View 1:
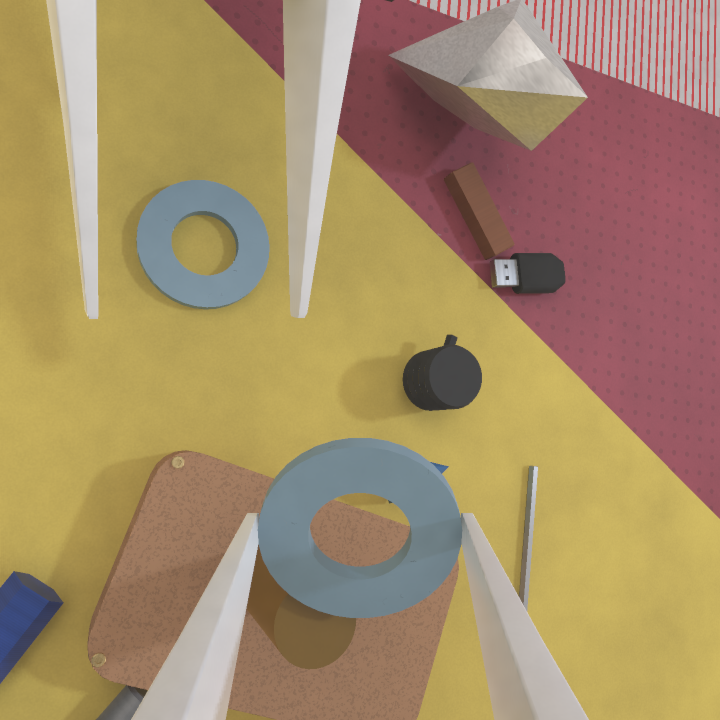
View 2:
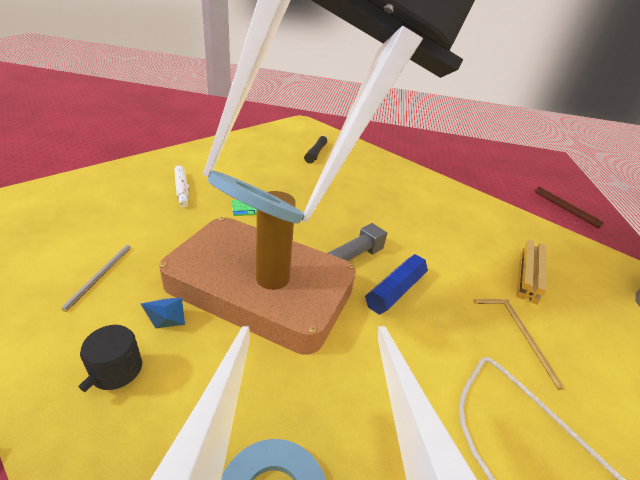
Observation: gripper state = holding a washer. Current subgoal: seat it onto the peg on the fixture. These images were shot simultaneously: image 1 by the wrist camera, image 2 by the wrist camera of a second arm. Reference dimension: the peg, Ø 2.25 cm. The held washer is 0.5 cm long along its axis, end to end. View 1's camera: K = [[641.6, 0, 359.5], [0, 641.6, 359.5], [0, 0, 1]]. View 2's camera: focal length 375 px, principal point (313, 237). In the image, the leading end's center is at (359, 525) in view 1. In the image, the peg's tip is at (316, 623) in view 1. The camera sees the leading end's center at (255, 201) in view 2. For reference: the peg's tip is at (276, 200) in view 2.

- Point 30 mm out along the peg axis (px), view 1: (356, 661)
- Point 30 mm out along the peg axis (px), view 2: (278, 152)
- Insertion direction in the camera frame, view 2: [-0.10, 0.80, 0.60]
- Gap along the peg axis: 14.6 mm
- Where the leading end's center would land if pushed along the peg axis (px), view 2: (255, 225)
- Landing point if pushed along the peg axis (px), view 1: (340, 518)
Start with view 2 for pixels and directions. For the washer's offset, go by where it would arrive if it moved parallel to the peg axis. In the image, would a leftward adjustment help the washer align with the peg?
No
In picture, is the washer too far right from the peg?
No
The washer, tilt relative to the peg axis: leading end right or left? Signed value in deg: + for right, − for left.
-23.2
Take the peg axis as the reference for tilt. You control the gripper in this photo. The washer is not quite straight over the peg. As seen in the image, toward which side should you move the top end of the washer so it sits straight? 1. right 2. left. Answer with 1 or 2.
2
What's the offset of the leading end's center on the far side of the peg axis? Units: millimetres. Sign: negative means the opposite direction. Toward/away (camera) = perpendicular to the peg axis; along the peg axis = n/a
-25.2
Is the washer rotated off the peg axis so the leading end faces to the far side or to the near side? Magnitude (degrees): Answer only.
Near side, 25.6 degrees
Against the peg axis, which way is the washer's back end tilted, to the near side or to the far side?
Far side
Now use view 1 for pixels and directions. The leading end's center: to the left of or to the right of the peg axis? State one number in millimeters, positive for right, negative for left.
6.7
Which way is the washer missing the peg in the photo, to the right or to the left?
It's missing it to the right.
